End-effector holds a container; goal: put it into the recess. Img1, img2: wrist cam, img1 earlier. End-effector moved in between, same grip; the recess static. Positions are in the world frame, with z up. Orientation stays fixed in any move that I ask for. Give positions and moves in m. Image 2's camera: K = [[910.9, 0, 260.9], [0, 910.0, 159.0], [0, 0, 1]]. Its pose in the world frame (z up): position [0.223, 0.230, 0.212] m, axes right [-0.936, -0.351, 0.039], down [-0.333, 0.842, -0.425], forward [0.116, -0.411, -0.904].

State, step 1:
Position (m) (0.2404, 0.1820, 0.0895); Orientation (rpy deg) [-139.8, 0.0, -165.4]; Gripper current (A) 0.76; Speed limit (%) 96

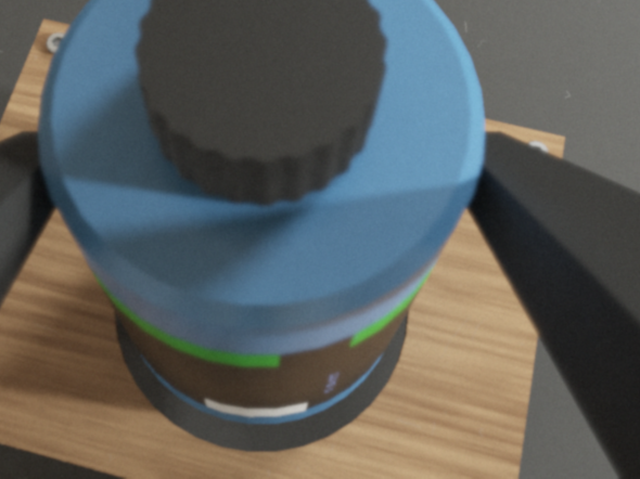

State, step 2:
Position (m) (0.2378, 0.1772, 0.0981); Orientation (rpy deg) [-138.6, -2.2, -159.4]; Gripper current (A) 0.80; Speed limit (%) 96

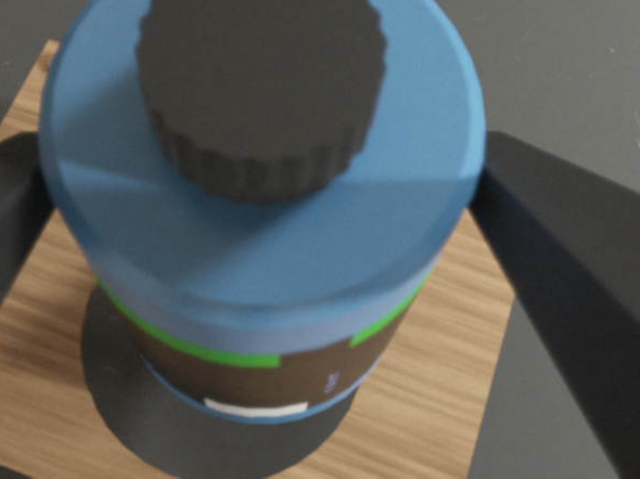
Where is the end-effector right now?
(0.2378, 0.1772, 0.0981)
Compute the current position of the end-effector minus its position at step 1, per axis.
(-0.0026, -0.0048, 0.0086)
